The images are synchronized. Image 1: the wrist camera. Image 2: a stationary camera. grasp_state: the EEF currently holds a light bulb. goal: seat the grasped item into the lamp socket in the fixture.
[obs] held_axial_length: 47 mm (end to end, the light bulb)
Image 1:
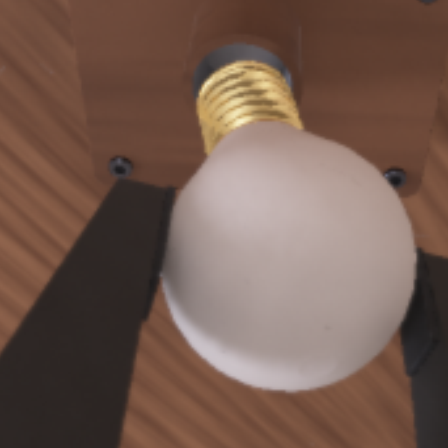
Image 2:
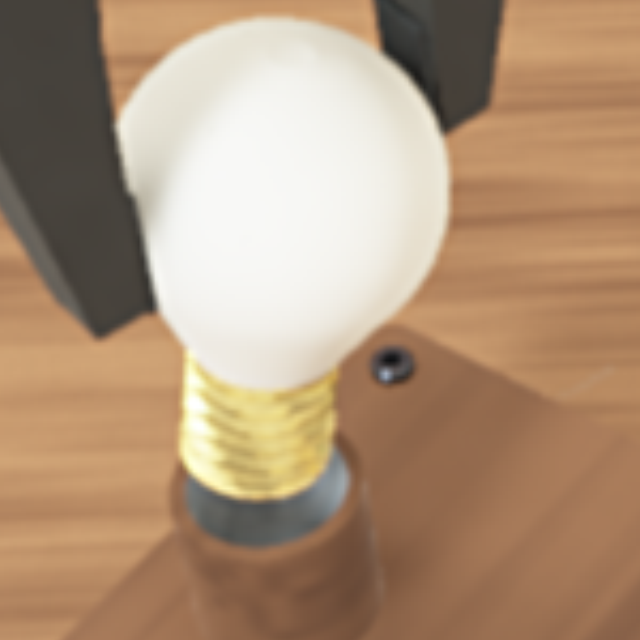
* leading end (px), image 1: (243, 98)
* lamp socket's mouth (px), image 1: (242, 88)
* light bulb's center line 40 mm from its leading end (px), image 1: (304, 317)
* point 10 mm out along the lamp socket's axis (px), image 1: (239, 127)
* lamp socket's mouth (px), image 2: (266, 485)
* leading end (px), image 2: (255, 452)
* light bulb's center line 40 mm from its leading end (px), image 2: (285, 113)
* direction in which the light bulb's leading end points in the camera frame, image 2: [-0.18, 0.75, 0.64]
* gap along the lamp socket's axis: 3.9 mm
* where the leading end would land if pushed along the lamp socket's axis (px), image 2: (261, 479)
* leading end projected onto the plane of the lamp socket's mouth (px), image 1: (244, 83)
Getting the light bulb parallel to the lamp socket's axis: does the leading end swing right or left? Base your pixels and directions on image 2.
right
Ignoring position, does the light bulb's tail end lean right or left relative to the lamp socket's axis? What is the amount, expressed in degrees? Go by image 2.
right, 12°
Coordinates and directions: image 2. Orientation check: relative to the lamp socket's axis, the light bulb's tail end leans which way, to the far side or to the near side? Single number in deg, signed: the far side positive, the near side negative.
5
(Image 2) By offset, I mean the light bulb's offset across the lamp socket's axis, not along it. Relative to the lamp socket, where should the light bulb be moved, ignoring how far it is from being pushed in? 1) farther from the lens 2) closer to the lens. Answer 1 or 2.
2
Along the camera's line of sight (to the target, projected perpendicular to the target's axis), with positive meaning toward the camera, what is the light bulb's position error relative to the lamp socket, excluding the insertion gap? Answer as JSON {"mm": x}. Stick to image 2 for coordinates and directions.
{"mm": -0.9}
